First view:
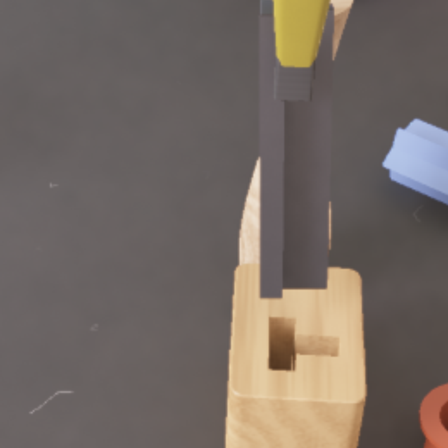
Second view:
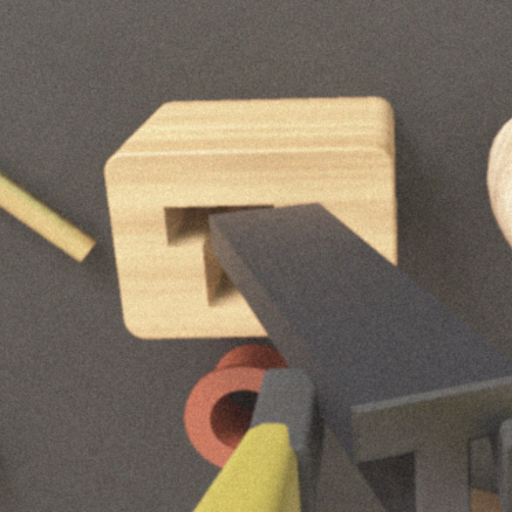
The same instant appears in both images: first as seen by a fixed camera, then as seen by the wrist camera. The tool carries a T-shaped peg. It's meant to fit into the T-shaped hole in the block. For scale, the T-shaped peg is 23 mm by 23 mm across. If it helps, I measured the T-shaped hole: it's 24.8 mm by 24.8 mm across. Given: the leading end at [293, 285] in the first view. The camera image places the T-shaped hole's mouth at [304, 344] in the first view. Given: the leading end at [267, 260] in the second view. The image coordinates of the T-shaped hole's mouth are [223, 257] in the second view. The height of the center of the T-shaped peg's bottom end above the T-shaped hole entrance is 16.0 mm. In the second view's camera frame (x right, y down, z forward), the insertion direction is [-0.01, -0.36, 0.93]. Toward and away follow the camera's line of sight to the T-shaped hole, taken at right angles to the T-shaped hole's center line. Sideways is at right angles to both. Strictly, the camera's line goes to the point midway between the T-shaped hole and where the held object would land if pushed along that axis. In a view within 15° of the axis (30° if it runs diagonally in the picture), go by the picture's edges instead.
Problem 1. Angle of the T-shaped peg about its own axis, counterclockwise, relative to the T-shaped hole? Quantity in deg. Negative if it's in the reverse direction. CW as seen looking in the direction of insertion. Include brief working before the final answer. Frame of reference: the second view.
Across its leading end, its midline runs from [216, 267] to [317, 253]
Matched to the T-shaped hole, that would run from [216, 267] to [317, 253]
So it's rolled about 0°
=> 0
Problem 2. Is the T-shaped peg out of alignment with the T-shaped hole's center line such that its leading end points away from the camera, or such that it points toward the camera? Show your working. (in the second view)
Leading end at [267, 260]
50 mm back along its center line: [336, 343]
If it were straight, that would be at [232, 370]
The difference has a component of 51.9 px toward the camera
At about 5.43 px/mm, that's 51.9 / 5.43 = 9.6 mm
Its rear end leans asin(9.6 / 50) = 11° that way, so its leading end points away from the camera
=> away
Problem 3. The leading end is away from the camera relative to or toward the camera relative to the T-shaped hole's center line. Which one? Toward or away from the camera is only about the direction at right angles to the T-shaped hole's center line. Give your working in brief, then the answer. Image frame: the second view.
The second view: leading end at [267, 260], T-shaped hole at [223, 257]
The first view: leading end at [293, 285], T-shaped hole at [304, 344]
Let g be the gap along the axis, d the offset away from the second view's camera, and s the offset to the right in the second view
s ≈ 9.2 mm
In the second view it looks -3.1 mm out along the axis: 0.39 g + 0.92 d - 0.05 s = -3.1
In the first view it looks 19.5 mm out along the axis: 0.68 g - 0.23 d + 0.7 s = 19.5
Solving: g = 15.9 mm, d = -9.6 mm
=> toward
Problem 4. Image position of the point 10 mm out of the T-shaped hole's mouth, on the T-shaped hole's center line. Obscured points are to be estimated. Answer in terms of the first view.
[307, 324]
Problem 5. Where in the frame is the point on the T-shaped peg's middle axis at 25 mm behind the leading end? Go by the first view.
[294, 217]
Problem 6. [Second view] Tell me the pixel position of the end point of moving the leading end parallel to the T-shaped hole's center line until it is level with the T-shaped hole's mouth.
[276, 234]
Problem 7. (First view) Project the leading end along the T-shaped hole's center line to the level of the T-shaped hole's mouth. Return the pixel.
[289, 317]
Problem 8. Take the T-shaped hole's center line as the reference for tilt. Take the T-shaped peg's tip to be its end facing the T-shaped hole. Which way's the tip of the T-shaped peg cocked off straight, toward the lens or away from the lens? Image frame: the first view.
Toward
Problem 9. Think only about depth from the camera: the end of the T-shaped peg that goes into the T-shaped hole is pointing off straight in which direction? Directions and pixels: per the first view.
Toward the camera
